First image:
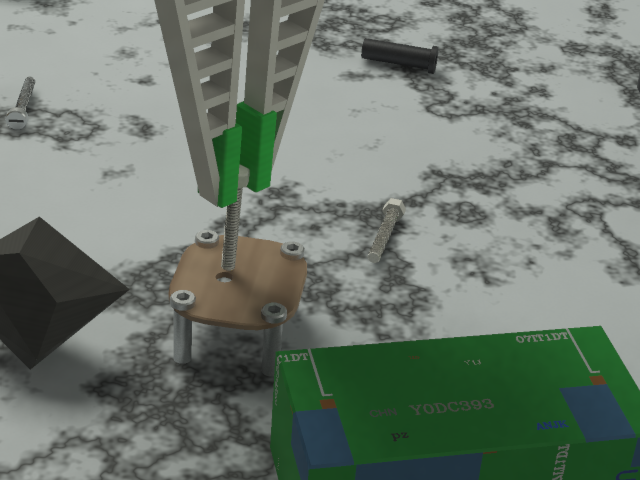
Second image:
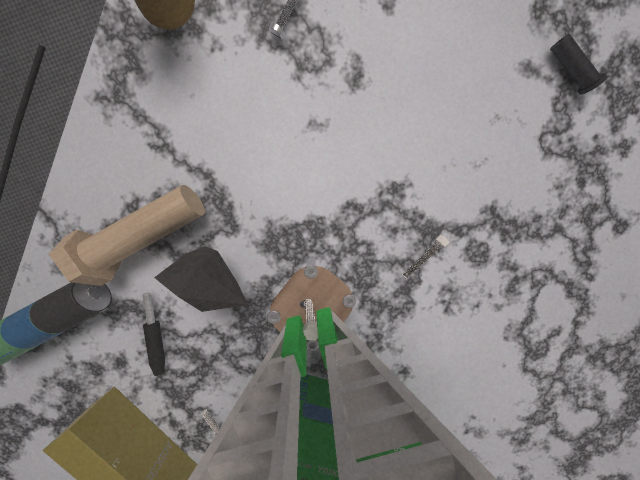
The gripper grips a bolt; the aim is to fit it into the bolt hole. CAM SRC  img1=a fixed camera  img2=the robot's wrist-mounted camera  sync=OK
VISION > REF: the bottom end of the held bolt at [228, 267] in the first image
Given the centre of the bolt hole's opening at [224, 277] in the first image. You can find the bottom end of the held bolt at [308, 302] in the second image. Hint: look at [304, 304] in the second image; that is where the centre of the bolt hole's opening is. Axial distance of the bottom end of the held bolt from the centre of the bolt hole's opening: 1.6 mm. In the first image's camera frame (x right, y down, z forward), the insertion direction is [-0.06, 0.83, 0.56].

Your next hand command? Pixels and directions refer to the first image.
Tilt the bolt's rear end 3° left and 3° to the near side, pivoting on its tip. Shift the bolt 0.9 mm left and 2.7 mm to the near side. Then slide it straight in.
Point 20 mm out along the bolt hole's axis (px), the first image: [226, 216]
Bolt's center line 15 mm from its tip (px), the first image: [232, 220]
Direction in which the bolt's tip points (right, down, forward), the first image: [-0.11, 0.85, 0.52]
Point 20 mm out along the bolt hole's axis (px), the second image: [302, 323]
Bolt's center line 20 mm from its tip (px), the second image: [310, 320]
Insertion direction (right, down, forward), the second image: [-0.03, -0.16, 0.99]
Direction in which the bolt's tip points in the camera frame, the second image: [-0.09, -0.14, 0.99]
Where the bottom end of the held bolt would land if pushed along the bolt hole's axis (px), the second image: [308, 301]
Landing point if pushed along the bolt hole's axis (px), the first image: [227, 271]
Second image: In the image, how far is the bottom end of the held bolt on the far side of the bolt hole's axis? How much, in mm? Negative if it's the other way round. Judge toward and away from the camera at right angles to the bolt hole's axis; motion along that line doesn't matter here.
-2.1
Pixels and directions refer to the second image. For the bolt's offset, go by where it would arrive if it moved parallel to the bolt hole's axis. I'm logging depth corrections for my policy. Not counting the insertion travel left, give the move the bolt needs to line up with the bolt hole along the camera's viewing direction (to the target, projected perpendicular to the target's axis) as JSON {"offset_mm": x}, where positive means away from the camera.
{"offset_mm": 2.1}
